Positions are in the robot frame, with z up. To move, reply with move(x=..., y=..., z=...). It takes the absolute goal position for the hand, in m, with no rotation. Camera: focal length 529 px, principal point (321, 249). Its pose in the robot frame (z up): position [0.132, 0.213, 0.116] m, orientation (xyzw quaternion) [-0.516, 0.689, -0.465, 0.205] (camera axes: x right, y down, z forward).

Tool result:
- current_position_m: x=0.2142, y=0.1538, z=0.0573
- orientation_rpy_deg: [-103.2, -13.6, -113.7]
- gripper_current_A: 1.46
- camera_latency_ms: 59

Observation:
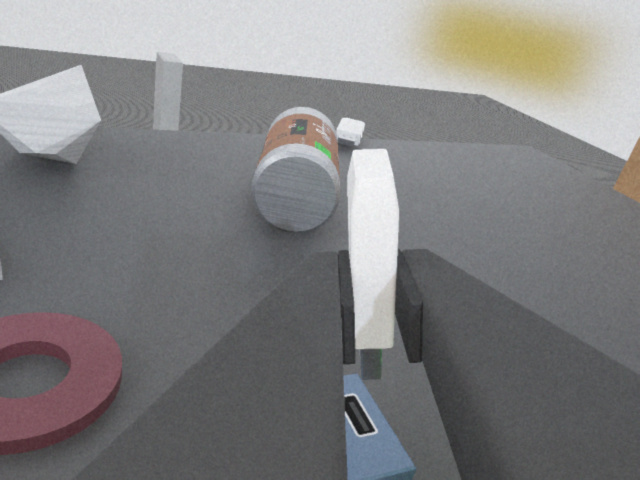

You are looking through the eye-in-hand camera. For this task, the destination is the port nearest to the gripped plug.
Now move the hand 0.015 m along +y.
move(x=0.2142, y=0.1688, z=0.0573)
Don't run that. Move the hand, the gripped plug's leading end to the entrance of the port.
move(x=0.2142, y=0.1526, z=0.0391)
